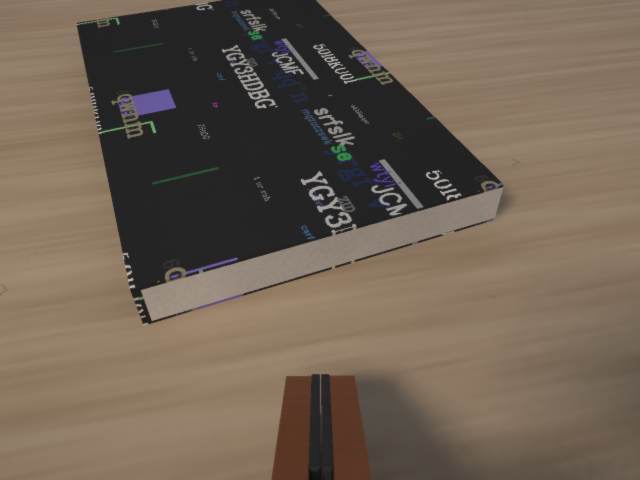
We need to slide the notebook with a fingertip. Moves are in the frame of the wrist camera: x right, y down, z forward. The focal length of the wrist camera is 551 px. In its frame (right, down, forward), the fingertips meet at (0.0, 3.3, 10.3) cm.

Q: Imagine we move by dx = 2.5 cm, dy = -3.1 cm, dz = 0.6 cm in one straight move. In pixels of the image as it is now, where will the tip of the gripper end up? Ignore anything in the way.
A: (448, 253)

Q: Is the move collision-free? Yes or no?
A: Yes

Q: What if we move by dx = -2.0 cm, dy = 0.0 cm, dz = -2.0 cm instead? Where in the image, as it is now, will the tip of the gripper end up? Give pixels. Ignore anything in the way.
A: (184, 463)

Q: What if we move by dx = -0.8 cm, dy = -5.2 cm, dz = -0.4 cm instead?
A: (274, 134)

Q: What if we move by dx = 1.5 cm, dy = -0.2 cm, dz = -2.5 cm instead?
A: (430, 462)
